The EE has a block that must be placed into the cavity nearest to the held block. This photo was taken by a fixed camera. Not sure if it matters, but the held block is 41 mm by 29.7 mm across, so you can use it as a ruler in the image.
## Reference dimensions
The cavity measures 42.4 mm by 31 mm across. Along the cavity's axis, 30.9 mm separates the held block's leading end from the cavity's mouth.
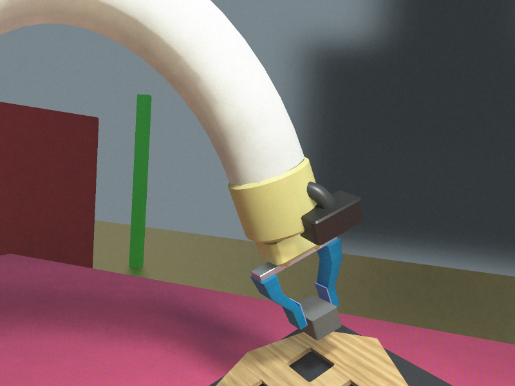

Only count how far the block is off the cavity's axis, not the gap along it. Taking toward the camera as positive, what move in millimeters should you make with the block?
9.1 mm
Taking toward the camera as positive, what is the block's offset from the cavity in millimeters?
-9.1 mm
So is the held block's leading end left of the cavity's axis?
No
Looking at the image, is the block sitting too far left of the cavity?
No
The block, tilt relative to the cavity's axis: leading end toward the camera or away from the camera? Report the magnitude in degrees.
Toward, 1°
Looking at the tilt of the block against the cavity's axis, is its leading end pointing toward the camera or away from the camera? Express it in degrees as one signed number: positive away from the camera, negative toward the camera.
-1
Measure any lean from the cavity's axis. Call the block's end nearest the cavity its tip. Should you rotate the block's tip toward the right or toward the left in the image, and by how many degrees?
Toward the right, 3°
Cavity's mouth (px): (309, 363)
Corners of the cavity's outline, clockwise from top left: (285, 363), (310, 346), (335, 364), (309, 382)
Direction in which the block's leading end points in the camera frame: [0.26, 0.94, 0.24]
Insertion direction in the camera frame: [0.31, 0.91, 0.26]
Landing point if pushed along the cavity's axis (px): (326, 352)
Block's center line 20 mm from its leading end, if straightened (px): (311, 308)
